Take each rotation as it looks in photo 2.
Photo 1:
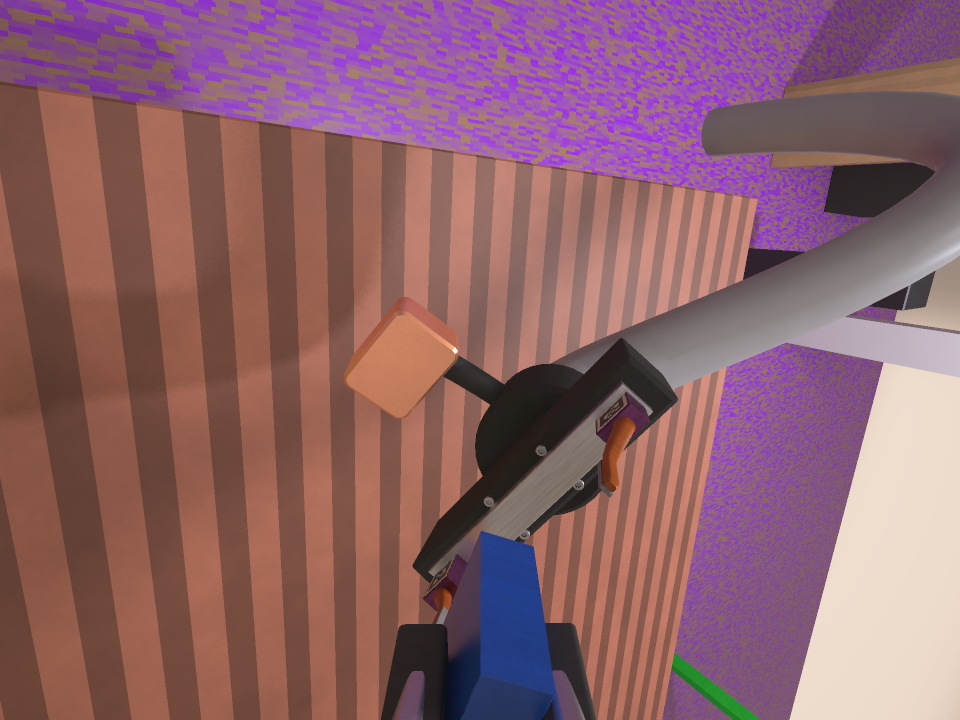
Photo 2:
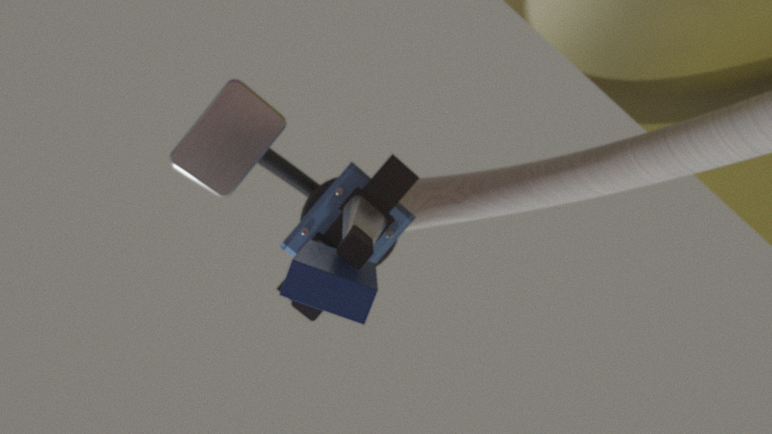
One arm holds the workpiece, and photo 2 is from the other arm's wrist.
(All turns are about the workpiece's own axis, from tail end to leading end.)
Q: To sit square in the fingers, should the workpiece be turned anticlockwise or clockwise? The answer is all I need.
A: Clockwise
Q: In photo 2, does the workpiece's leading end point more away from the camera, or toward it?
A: Toward
